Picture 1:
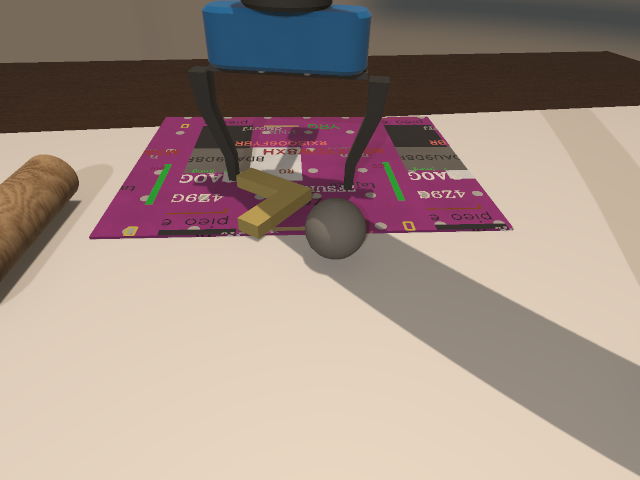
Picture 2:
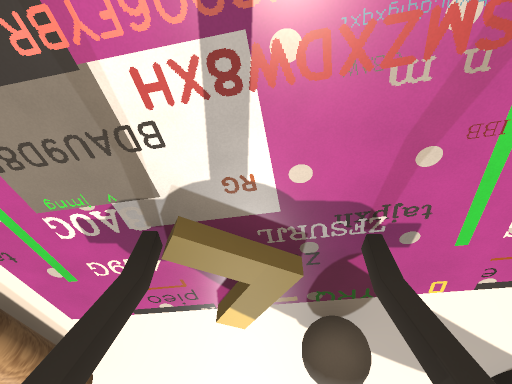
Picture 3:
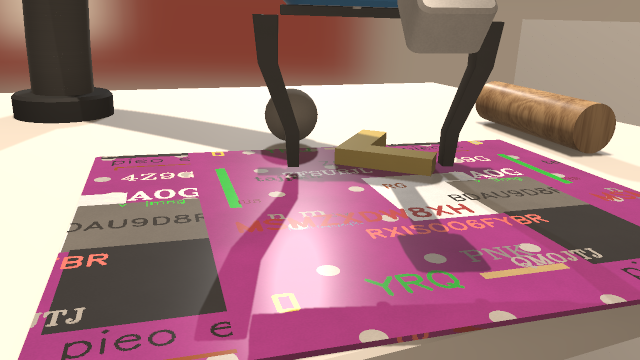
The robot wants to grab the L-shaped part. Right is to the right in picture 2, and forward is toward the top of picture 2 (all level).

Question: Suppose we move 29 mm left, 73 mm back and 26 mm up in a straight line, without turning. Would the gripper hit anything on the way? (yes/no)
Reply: no
